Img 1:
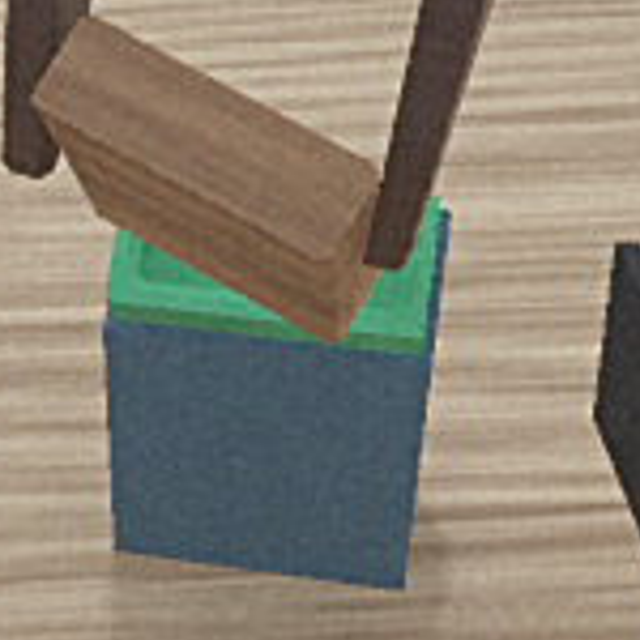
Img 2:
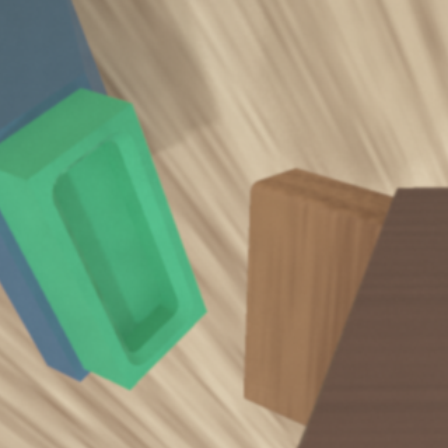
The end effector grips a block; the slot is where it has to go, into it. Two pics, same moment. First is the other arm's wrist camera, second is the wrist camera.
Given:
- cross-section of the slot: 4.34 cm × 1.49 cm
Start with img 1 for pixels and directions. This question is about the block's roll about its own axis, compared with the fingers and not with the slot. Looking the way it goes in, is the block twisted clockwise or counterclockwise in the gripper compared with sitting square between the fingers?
It's twisted clockwise in the gripper.
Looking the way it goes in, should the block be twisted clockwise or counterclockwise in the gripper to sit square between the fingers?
It should be twisted counterclockwise in the gripper.
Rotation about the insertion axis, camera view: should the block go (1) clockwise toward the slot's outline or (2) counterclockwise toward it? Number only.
2
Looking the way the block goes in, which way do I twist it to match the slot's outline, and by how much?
Counterclockwise, 22°
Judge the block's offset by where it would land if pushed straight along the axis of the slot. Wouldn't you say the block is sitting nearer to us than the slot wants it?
Yes
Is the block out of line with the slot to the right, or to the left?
left
